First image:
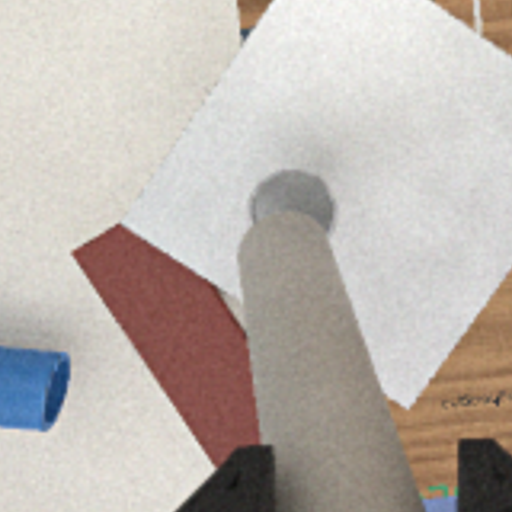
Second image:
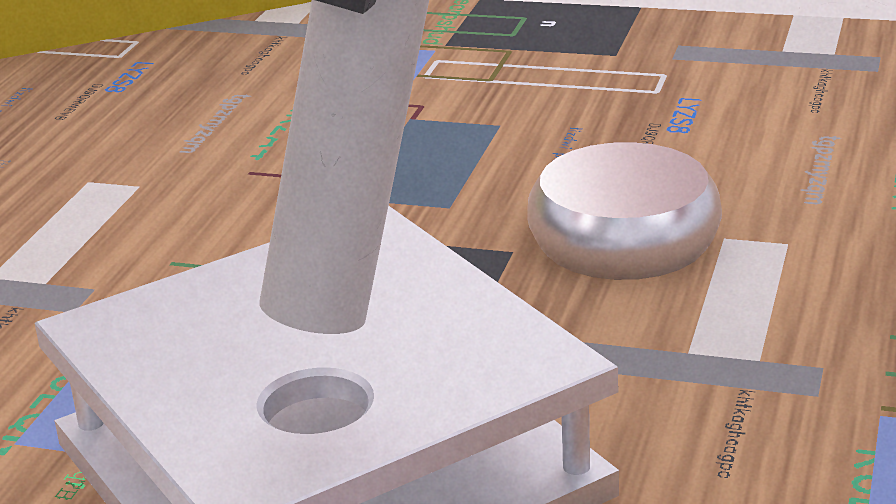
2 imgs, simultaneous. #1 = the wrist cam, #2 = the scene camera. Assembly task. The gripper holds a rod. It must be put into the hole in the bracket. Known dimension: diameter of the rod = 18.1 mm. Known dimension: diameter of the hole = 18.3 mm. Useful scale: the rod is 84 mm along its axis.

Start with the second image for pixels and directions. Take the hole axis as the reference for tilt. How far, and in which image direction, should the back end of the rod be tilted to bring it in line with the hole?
15.5° to the left
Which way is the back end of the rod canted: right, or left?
It's canted right.
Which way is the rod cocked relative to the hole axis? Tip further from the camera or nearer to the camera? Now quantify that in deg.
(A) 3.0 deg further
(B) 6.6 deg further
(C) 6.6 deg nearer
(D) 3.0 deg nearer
C
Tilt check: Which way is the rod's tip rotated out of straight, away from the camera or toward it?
The tip is rotated 6.6° toward the camera.
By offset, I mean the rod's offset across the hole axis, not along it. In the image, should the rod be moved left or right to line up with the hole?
Left
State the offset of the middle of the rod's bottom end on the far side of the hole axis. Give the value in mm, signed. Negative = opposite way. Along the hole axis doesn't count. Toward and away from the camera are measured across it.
-0.7
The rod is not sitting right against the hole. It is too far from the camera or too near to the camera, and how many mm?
Too near to the camera, by 0.7 mm.
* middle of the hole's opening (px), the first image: (292, 214)
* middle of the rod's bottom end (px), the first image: (283, 252)
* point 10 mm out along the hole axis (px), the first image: (287, 230)
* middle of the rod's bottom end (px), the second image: (312, 310)
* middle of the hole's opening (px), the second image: (315, 399)
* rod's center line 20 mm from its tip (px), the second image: (333, 199)
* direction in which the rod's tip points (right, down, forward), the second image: [-0.20, 0.92, 0.35]
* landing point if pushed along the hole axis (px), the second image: (322, 401)
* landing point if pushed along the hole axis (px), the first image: (292, 220)
